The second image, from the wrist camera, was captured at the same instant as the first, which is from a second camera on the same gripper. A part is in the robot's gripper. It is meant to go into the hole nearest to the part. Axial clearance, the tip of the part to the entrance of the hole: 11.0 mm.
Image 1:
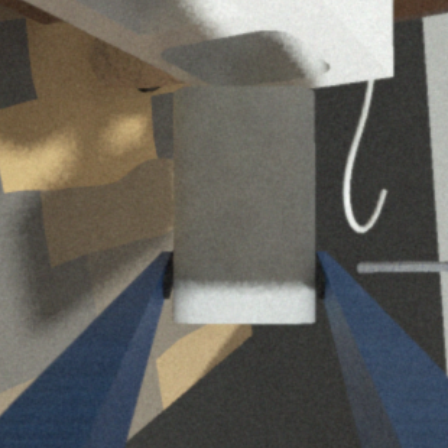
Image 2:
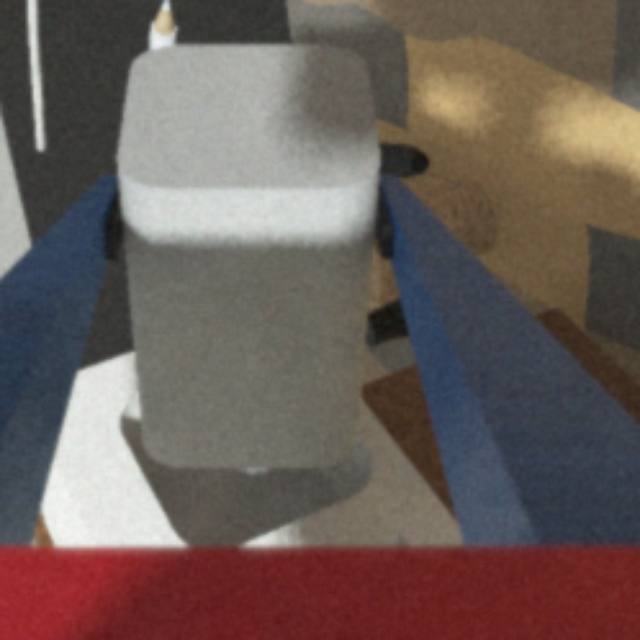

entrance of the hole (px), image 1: (247, 62)
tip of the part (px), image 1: (244, 105)
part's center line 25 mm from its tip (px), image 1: (244, 192)
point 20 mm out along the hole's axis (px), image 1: (247, 133)
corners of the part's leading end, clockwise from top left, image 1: (170, 85), (317, 85), (304, 121), (184, 121)
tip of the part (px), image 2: (249, 384)
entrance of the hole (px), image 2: (244, 442)
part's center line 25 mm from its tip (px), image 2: (249, 284)
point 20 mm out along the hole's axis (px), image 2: (243, 368)
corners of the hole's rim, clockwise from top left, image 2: (106, 406), (286, 339), (390, 479), (192, 566)
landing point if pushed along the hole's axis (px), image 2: (249, 424)
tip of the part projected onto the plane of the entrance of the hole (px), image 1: (244, 67)
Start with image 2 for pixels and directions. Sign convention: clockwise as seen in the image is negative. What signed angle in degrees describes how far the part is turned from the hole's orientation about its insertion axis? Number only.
-27
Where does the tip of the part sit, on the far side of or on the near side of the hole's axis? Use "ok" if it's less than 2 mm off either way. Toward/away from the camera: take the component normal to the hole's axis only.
far side
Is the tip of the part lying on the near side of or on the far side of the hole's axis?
far side
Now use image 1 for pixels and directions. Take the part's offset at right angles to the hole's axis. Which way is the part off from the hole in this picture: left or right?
left
